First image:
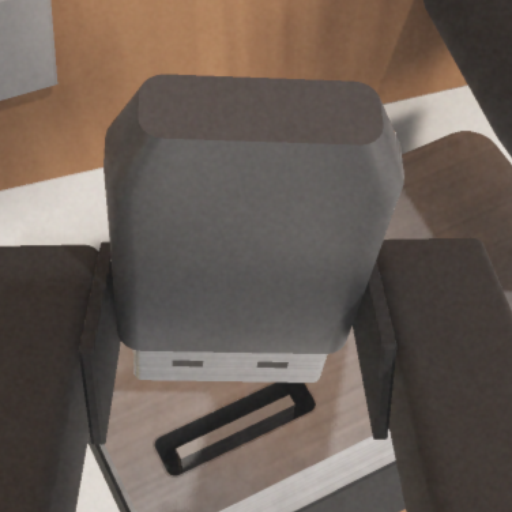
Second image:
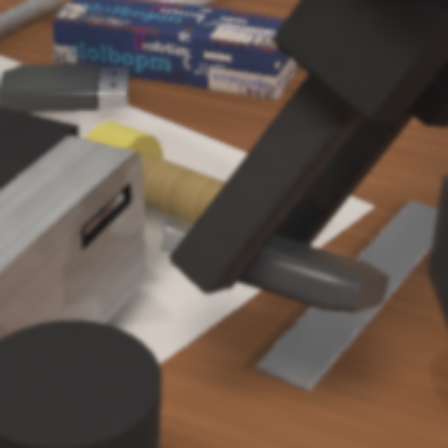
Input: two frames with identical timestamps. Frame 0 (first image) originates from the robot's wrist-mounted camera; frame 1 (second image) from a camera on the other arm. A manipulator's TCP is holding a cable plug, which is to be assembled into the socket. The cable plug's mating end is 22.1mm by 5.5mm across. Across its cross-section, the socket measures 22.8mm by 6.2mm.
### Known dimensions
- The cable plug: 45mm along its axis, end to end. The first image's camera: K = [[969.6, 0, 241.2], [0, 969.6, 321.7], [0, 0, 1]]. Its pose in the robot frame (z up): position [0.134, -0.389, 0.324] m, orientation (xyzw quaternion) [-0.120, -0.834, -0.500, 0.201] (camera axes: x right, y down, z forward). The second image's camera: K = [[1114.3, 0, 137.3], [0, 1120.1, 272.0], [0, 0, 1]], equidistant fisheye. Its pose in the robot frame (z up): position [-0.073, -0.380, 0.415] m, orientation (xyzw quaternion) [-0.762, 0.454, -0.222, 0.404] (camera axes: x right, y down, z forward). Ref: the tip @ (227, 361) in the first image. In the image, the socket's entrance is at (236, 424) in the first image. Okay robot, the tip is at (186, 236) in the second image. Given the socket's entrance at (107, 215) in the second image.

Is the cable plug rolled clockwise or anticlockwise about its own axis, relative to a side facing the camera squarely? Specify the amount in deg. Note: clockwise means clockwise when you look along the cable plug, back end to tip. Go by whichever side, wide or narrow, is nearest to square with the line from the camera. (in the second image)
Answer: 11° anticlockwise
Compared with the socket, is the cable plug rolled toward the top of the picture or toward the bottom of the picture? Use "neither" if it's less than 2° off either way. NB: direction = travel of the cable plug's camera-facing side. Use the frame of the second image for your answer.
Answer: up
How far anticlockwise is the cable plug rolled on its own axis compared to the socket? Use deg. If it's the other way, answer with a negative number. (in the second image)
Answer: -26
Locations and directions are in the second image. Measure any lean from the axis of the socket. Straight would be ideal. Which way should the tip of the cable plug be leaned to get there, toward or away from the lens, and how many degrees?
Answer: Toward the lens, 4°
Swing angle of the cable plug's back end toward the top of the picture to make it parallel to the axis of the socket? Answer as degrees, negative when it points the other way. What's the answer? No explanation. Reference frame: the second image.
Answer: 1
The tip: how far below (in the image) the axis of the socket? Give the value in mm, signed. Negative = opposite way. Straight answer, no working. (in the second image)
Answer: -0.2
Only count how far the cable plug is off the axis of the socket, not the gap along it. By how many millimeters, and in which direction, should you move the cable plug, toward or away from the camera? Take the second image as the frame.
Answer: 0.9 mm toward the camera
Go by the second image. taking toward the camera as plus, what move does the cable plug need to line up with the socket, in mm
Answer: +0.9 mm
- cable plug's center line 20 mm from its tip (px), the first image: (239, 274)
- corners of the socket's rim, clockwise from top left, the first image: (151, 440), (297, 372), (319, 407), (170, 479)
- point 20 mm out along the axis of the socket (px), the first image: (235, 361)
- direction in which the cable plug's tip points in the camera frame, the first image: [-0.07, 0.48, 0.88]
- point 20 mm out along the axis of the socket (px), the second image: (184, 236)
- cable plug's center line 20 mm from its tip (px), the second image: (265, 260)
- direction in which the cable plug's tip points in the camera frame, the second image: [-0.84, -0.27, 0.47]
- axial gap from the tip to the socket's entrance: 20.0 mm
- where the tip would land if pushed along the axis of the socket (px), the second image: (109, 214)
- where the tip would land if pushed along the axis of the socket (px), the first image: (229, 424)
